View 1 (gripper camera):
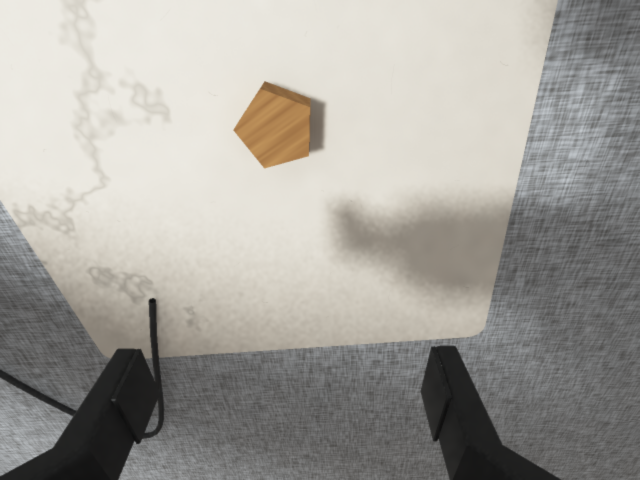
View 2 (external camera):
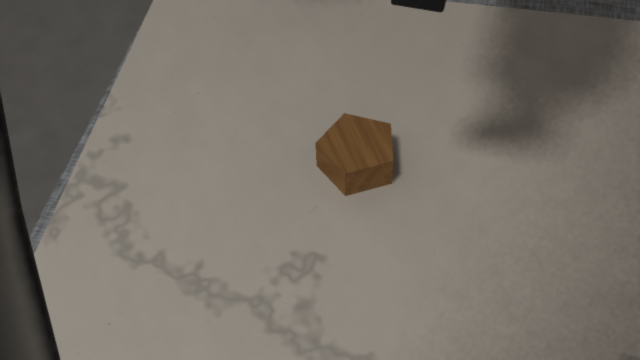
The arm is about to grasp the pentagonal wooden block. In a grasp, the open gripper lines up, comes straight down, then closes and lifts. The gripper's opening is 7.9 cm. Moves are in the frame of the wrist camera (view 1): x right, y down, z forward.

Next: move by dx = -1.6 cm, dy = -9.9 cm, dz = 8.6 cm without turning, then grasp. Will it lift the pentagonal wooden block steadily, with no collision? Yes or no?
Yes

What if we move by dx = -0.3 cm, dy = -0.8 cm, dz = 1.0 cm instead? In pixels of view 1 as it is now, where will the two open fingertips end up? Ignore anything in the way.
(156, 333) and (405, 331)

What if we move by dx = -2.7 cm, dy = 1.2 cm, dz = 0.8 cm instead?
(77, 400) and (331, 398)
